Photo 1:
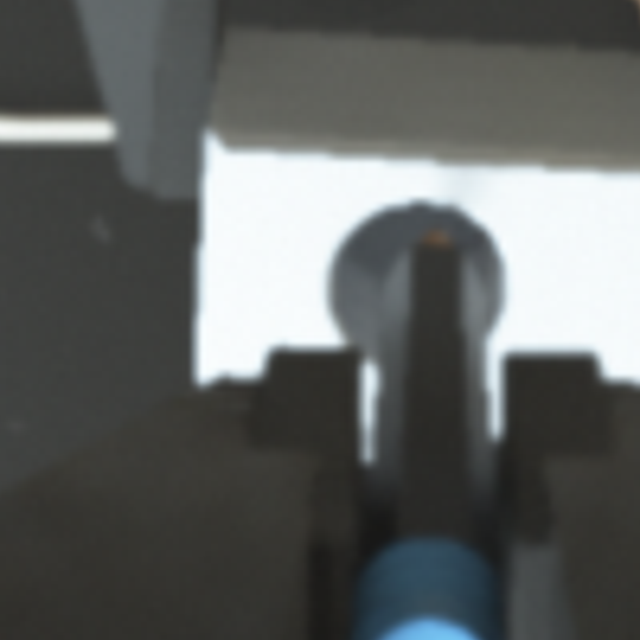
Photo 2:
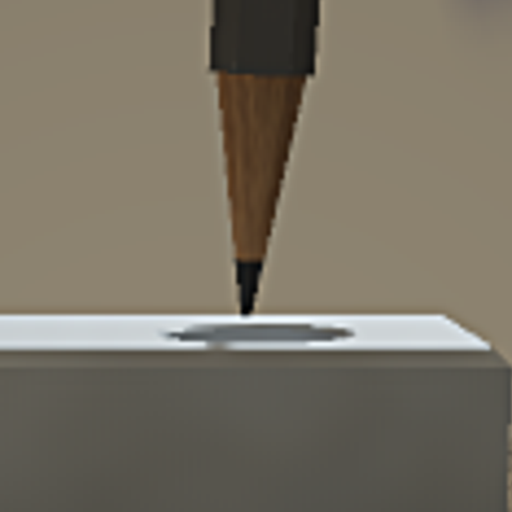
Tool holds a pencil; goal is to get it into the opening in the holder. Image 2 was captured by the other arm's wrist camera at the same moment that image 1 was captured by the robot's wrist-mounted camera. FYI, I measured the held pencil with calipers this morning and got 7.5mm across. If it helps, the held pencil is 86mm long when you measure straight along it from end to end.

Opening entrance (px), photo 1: [419, 287]
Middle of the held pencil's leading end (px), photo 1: [434, 232]
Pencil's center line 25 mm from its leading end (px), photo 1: [433, 314]
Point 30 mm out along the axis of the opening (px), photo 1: [436, 434]
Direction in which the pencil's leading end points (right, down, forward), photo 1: [0.02, -0.26, 0.97]
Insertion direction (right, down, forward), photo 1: [-0.03, -0.35, 0.94]
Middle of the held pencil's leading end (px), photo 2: [245, 317]
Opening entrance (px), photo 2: [254, 332]
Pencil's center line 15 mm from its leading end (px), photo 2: [259, 106]
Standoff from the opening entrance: 1.7 mm
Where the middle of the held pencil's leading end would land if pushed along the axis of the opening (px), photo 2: [245, 340]
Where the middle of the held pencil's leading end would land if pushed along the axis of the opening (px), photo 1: [433, 225]
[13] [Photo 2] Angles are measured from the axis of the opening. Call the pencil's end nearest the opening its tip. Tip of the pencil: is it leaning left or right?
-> Left.
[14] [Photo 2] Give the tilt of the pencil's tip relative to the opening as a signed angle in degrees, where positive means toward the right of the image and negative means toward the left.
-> -3°
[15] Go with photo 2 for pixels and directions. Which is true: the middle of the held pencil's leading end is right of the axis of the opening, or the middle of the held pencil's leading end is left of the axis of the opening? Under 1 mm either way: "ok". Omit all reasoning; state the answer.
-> ok
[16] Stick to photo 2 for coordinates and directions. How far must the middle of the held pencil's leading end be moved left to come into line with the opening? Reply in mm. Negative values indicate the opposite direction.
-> -0.6
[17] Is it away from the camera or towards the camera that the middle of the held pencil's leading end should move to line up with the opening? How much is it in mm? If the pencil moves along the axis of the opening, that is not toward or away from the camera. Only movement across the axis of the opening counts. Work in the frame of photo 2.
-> 5.5 mm away
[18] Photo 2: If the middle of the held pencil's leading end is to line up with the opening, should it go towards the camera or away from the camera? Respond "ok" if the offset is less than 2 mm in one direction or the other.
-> Away
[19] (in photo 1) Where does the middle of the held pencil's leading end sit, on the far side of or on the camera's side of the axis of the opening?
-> Camera's side
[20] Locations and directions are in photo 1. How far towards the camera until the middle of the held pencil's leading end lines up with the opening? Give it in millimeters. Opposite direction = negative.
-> -5.2
